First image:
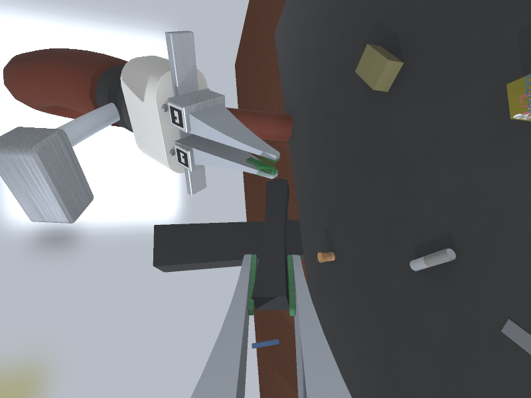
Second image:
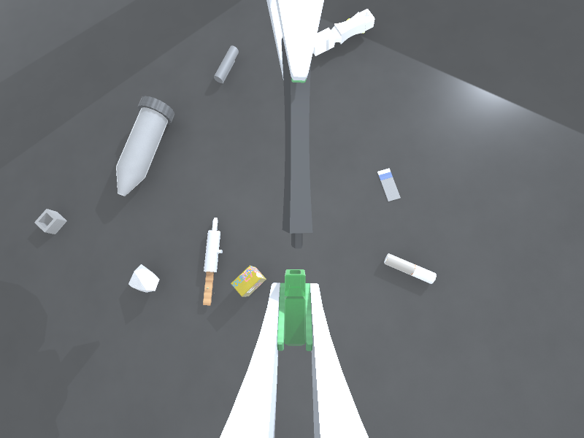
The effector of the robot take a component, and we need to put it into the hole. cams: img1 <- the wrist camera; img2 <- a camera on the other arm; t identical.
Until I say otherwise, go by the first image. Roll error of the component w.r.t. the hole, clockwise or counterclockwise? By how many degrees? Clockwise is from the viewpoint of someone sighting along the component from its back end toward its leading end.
15° counterclockwise

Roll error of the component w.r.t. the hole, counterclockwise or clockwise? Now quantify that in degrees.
15° counterclockwise

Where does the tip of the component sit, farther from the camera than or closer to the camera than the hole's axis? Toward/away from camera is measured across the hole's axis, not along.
Farther

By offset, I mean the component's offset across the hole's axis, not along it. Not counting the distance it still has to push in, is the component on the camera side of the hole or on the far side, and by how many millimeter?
On the far side, 1.2 mm.

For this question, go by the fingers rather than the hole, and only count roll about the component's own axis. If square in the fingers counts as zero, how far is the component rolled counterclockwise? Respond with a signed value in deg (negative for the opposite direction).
10

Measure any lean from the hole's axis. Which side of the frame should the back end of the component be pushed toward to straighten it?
Right

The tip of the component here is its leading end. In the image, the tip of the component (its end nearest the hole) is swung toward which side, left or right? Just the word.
right

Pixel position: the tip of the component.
(278, 180)

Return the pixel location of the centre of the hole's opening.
(265, 171)

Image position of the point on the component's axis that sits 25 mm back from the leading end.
(276, 208)

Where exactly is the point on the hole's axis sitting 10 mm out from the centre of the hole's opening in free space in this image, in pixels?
(265, 181)

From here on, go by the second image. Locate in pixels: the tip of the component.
(296, 247)

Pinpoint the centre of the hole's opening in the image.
(295, 272)

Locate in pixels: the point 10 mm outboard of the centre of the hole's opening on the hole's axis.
(295, 243)

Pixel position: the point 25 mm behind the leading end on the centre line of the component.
(296, 179)

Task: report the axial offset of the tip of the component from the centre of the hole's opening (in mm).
7.8

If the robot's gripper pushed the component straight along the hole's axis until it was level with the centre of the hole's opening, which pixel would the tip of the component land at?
(296, 267)

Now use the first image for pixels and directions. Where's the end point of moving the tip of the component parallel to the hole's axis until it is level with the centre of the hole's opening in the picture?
(278, 173)

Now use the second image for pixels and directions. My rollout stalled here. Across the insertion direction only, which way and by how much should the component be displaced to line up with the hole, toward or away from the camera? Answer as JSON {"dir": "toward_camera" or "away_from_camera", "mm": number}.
{"dir": "toward_camera", "mm": 7.5}

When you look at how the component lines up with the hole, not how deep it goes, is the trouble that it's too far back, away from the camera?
Yes
